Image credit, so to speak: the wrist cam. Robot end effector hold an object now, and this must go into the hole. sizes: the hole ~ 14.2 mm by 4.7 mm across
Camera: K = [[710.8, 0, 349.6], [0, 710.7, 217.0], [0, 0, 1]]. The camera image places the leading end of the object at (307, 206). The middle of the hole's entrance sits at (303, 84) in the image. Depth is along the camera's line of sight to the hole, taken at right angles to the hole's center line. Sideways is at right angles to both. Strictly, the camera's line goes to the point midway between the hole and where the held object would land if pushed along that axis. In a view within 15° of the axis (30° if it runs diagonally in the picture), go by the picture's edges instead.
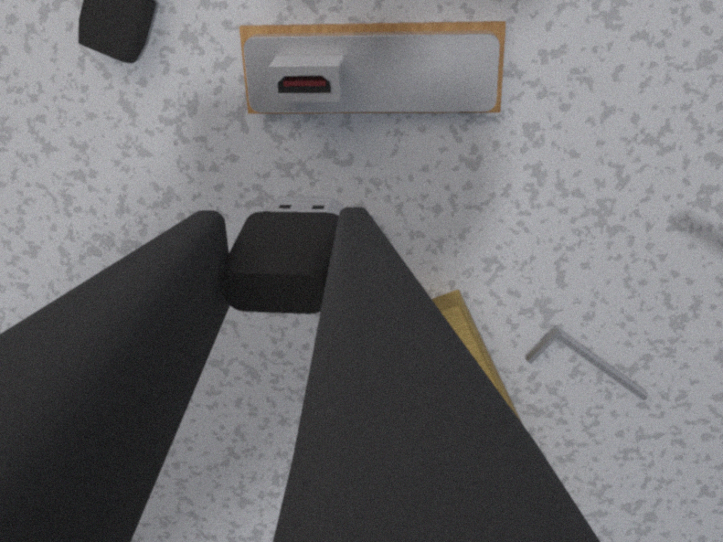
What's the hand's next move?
Tilt the object's tail end 5 deg to the near side, pivoting on its leading end. Move the object 11 mm left and 1 mm to the near side. Then push it straight in.
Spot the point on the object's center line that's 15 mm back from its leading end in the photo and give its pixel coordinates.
(290, 249)
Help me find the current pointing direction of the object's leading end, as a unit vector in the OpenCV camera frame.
[0.14, -0.51, 0.85]
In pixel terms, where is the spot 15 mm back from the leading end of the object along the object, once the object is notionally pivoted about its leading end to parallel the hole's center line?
(293, 244)
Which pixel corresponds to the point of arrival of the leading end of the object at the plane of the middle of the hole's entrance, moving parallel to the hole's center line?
(342, 104)
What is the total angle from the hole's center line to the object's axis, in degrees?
5 deg
